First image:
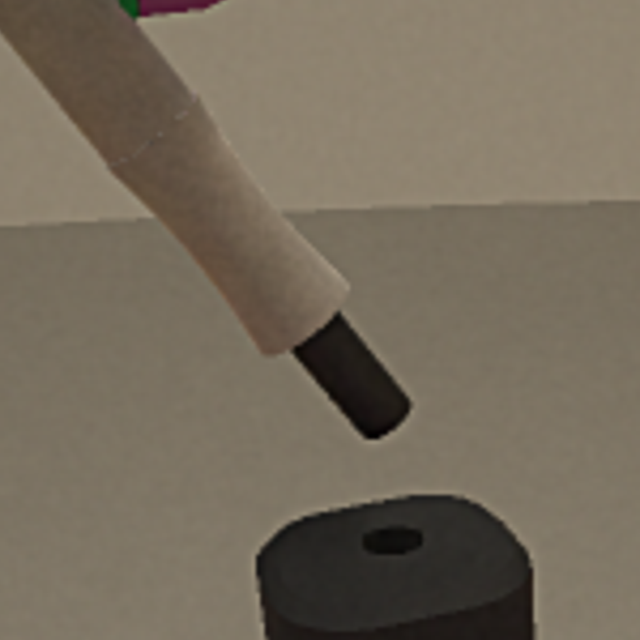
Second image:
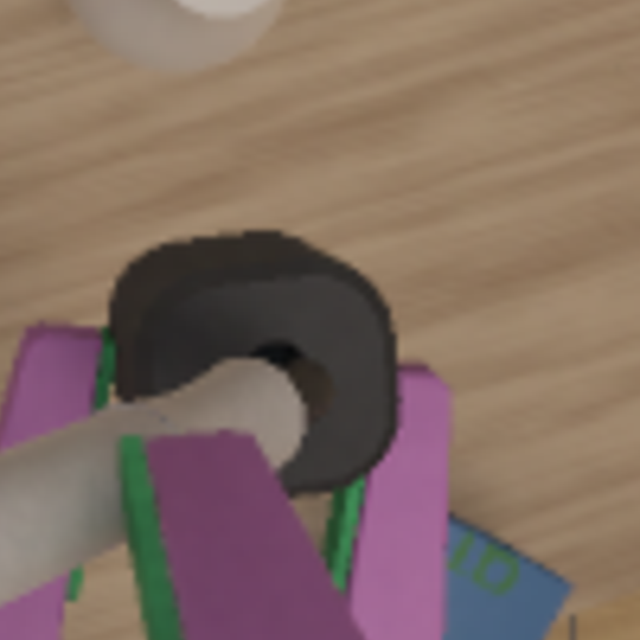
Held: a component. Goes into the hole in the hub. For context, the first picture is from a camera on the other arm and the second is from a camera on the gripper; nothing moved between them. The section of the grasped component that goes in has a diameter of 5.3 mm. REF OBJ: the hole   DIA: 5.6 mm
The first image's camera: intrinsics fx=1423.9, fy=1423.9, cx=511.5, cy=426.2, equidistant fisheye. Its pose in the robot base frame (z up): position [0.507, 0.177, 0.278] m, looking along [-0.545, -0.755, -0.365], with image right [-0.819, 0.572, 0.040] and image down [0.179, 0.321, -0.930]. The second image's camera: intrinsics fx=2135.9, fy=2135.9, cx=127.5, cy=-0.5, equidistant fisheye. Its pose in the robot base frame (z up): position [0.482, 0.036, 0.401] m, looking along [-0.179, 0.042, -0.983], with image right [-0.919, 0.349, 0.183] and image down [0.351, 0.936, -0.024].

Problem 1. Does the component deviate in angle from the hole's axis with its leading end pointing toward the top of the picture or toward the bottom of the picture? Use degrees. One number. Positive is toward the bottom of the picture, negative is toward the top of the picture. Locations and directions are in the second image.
-1
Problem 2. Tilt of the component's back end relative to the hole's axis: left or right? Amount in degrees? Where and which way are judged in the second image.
Left, 32°
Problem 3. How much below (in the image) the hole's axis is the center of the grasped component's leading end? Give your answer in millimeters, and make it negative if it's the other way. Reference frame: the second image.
-0.4
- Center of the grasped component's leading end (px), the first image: (387, 419)
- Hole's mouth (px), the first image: (392, 540)
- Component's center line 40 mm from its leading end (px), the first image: (89, 53)
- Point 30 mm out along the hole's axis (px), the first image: (366, 211)
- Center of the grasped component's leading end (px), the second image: (306, 389)
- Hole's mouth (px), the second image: (276, 373)
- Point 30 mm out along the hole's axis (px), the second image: (345, 437)
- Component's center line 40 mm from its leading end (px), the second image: (77, 493)
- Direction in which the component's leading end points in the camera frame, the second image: [0.45, -0.01, 0.90]
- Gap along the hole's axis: 11.4 mm
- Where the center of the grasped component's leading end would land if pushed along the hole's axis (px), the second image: (282, 368)
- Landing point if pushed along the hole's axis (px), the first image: (397, 537)
